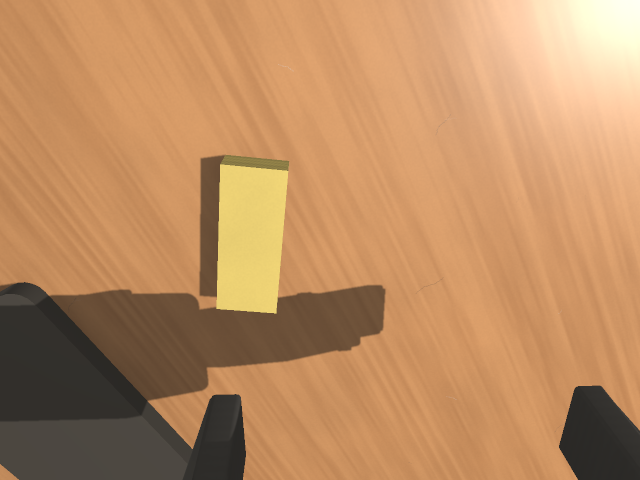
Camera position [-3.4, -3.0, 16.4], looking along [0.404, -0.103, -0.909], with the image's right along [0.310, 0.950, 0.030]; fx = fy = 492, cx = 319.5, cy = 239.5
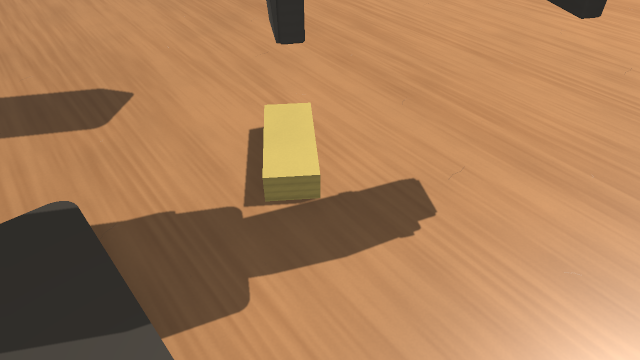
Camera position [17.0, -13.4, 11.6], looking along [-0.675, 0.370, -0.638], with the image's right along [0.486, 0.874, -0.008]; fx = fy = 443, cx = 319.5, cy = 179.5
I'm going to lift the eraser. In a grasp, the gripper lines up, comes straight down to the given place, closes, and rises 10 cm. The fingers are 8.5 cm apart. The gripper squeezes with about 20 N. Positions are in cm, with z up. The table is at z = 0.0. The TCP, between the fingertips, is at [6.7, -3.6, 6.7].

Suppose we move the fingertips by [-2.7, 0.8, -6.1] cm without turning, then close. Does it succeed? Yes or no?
No

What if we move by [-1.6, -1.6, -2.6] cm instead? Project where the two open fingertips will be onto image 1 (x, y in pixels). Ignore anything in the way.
[182, 335] and [464, 329]

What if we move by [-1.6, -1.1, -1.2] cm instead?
[188, 360] and [497, 353]

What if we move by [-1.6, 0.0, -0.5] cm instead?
[222, 368] and [550, 360]

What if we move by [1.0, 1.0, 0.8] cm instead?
[290, 467] and [620, 458]
